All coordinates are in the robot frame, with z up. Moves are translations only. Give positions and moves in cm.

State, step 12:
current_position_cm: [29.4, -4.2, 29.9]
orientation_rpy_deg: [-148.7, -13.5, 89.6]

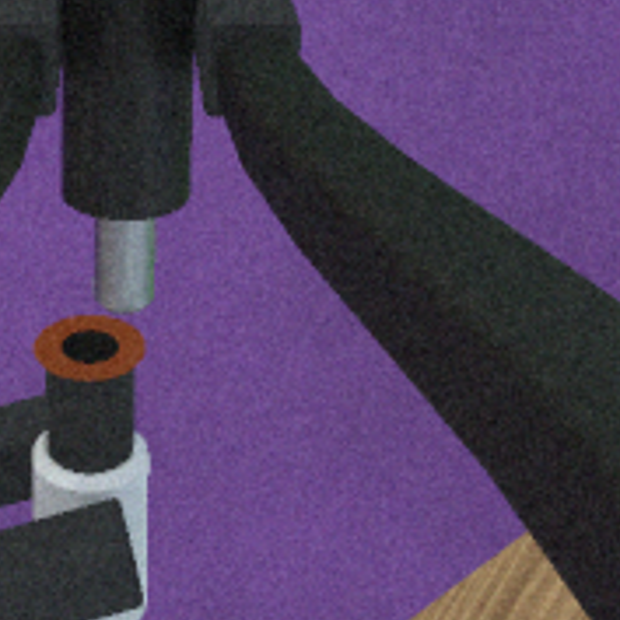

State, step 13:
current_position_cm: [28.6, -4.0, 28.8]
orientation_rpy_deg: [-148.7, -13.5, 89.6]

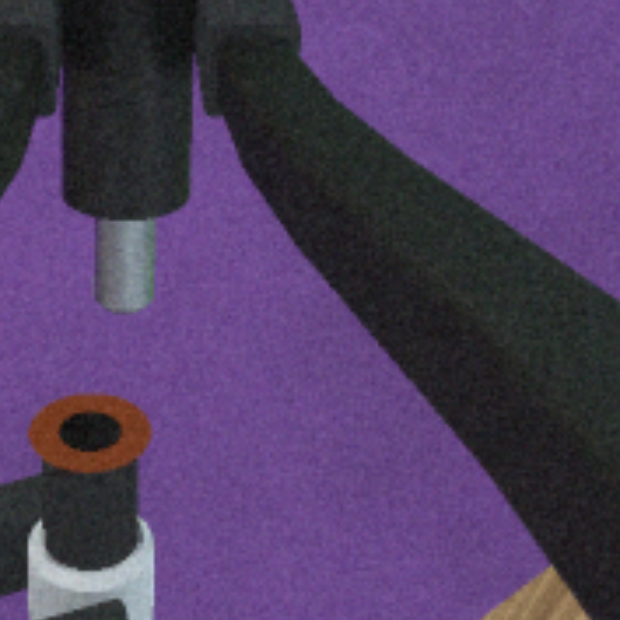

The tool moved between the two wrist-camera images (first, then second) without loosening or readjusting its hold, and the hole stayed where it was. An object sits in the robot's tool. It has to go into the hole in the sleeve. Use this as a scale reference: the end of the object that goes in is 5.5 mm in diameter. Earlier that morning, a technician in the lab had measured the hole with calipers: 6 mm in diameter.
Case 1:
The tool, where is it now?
[28.6, -4.0, 28.8]
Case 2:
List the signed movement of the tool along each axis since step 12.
[-0.8, 0.2, -1.1]
